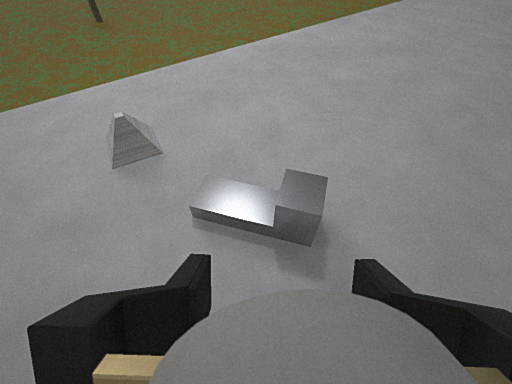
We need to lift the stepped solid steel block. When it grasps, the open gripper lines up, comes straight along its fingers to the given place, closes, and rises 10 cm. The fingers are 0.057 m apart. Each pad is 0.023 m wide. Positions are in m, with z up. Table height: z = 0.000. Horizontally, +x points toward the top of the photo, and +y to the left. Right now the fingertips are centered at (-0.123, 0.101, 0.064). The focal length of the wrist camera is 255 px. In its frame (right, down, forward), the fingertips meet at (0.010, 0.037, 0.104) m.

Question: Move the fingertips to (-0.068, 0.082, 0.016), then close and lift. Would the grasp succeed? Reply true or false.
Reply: true

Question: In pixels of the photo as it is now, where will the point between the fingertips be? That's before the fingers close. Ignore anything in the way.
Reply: (298, 228)

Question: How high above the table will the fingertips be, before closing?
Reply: 0.016 m

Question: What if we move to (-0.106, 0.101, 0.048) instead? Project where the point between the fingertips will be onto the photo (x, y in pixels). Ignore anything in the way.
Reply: (276, 259)

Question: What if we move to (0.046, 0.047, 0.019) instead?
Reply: (322, 124)
